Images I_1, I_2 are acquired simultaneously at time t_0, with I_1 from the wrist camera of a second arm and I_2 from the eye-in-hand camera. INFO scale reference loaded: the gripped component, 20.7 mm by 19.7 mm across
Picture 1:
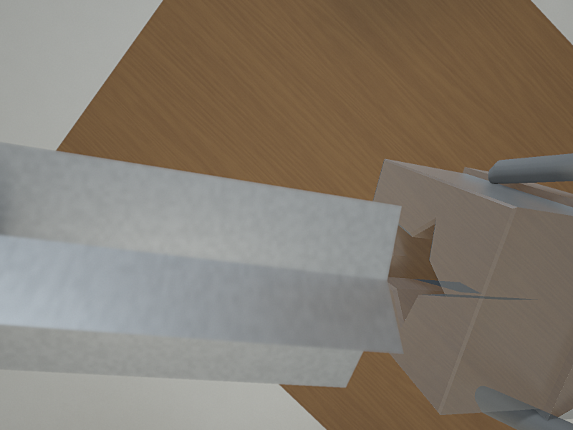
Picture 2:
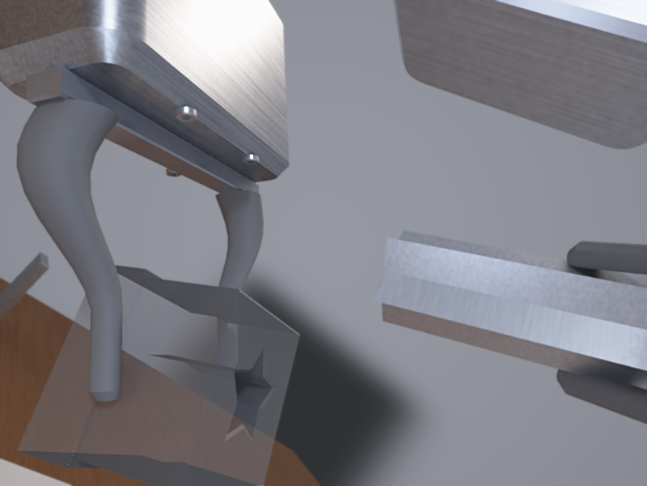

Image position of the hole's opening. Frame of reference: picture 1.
(406, 266)
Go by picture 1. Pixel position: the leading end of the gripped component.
(360, 286)
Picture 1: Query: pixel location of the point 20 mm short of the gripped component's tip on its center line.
(167, 265)
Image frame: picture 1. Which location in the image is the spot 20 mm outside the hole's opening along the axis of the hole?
(317, 259)
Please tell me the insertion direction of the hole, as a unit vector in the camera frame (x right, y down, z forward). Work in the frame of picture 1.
[0.94, 0.11, 0.33]
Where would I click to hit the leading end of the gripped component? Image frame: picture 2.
(389, 273)
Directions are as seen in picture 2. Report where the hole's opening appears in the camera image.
(253, 396)
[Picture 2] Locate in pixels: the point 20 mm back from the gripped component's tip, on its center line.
(486, 295)
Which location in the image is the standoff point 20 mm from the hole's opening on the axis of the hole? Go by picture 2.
(334, 414)
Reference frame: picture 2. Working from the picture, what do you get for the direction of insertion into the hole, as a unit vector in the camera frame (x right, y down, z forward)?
[-0.93, -0.08, 0.36]
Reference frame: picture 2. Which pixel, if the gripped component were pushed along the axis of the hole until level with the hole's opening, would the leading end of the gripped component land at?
(270, 261)
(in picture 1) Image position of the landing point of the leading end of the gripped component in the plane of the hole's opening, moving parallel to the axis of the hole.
(554, 298)
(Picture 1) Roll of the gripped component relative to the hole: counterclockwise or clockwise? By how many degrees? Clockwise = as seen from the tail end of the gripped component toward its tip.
3° clockwise
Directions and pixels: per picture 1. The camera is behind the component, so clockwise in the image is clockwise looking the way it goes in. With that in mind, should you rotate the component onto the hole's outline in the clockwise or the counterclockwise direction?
Rotate it in the counterclockwise direction.
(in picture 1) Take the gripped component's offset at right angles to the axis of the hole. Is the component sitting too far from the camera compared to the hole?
No
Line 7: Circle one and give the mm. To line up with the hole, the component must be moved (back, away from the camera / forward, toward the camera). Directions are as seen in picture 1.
Back, away from the camera, 31.2 mm
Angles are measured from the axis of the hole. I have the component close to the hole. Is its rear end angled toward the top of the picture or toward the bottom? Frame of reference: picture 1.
Top
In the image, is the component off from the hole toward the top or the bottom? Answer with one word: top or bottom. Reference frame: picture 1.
bottom
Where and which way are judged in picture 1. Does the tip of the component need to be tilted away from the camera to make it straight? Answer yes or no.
yes
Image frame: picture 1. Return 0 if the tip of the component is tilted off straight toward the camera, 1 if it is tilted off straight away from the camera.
0
